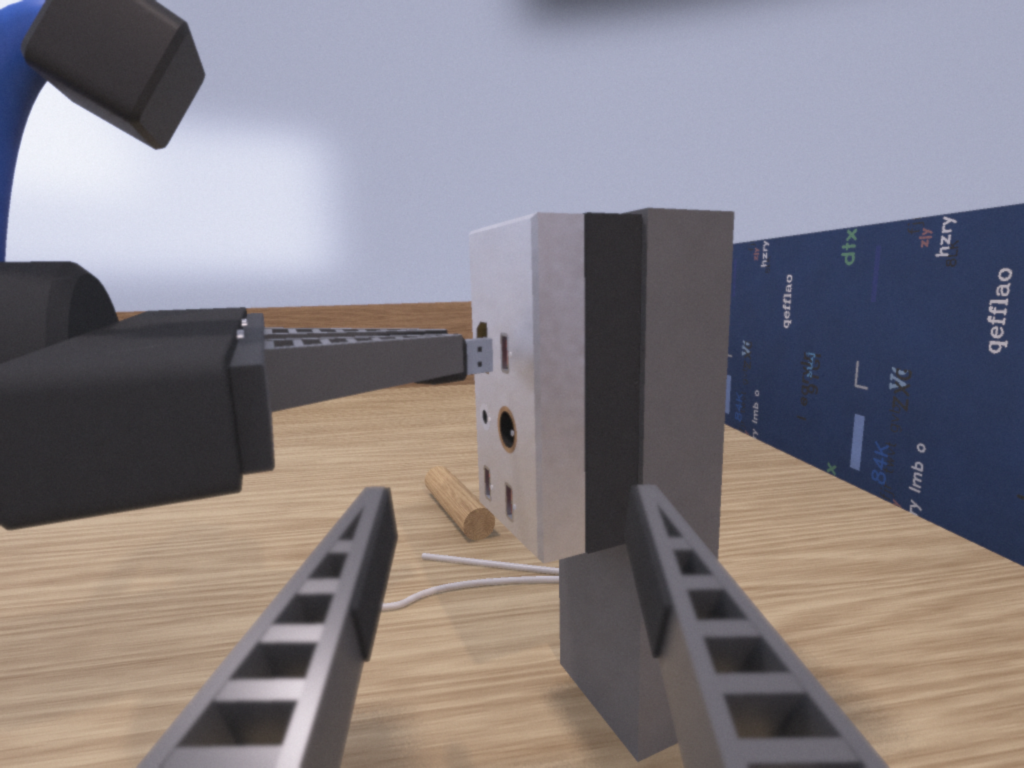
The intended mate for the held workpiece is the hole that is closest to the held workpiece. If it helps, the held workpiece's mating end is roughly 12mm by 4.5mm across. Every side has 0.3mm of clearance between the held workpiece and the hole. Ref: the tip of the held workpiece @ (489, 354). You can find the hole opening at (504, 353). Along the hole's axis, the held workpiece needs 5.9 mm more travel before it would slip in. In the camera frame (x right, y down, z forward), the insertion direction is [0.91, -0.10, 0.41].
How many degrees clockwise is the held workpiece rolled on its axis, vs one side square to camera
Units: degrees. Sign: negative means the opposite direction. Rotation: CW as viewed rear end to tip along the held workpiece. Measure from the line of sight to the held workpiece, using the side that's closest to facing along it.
11
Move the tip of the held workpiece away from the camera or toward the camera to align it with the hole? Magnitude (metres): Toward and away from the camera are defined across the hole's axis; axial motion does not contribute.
0.0001 m toward
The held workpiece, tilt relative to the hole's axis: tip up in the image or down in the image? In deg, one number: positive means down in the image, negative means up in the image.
-1
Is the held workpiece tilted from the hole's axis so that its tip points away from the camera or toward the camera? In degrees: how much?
11° away
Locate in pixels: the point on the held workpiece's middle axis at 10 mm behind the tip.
(465, 357)
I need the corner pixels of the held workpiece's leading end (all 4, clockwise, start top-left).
(486, 337), (492, 338), (493, 371), (486, 369)
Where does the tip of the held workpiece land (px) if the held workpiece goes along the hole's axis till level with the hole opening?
(504, 353)
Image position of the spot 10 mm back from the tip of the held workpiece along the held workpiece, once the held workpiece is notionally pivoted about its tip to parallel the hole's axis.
(463, 356)
